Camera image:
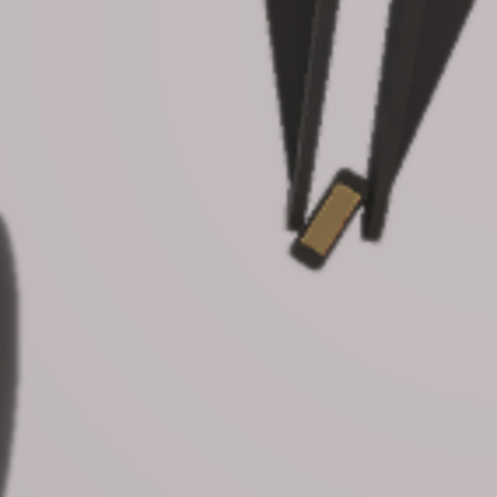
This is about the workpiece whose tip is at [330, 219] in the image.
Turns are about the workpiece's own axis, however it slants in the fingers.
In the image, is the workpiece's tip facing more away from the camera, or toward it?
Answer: Toward

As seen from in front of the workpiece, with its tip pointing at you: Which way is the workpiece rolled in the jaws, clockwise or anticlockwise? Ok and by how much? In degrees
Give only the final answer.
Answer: Clockwise, 24.3°

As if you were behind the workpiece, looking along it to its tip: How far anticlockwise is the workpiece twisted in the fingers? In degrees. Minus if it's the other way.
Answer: 24.3

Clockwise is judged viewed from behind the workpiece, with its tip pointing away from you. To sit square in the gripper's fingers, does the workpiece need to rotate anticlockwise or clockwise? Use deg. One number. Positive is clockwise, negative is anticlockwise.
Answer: 24.3
